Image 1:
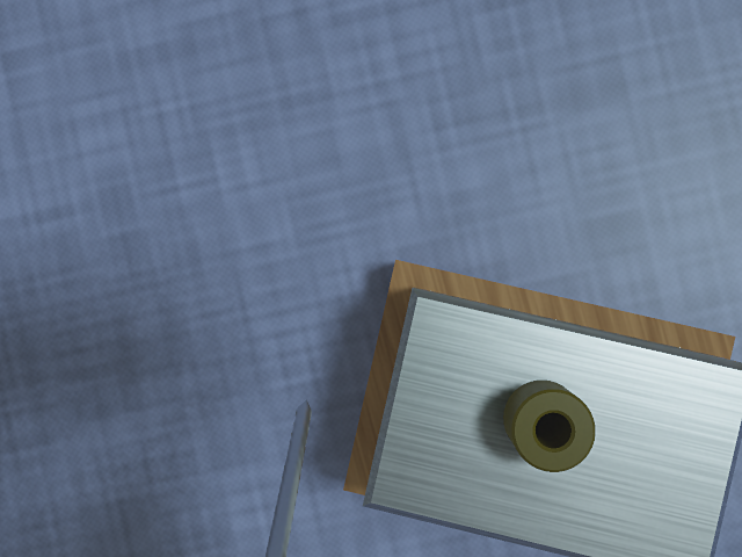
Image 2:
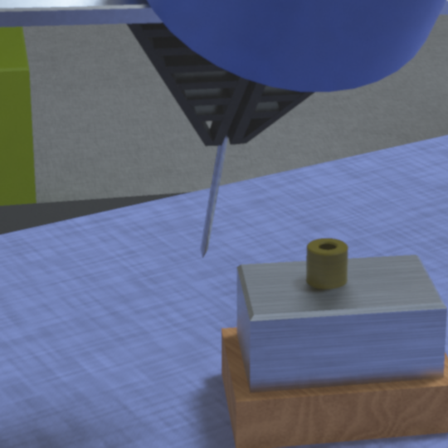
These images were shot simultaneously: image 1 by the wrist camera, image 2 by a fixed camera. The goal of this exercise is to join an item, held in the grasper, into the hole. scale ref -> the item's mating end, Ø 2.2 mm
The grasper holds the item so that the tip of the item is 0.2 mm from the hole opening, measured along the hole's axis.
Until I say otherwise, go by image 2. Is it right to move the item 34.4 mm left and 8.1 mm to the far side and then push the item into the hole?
Not yet. That move goes the wrong way. Swing the item's rear end 8.5° left and 18.0° to the far side, pivoting on its tip. Move the item 34.4 mm right and 8.1 mm to the far side. Then guide it straight in.

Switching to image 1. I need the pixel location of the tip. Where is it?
(306, 400)

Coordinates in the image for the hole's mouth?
(553, 431)

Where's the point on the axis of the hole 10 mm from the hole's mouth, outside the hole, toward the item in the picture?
(567, 445)

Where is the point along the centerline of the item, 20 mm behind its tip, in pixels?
(290, 480)

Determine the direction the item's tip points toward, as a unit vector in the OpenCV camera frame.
[0.02, -0.33, 0.94]

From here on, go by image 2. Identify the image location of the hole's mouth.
(327, 245)

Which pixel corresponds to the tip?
(202, 257)

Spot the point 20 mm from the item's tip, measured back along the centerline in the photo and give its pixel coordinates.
(212, 202)

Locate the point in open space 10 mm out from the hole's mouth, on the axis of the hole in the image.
(328, 212)

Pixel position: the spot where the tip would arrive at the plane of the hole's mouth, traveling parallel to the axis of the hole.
(202, 258)

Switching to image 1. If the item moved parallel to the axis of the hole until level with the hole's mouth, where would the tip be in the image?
(306, 400)
